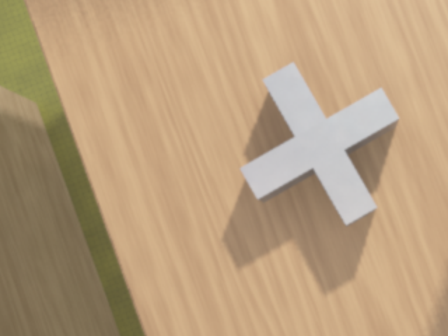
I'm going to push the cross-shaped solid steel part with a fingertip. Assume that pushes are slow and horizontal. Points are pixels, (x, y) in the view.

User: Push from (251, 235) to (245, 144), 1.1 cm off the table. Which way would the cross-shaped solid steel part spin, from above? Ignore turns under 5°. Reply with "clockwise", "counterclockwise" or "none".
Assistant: clockwise
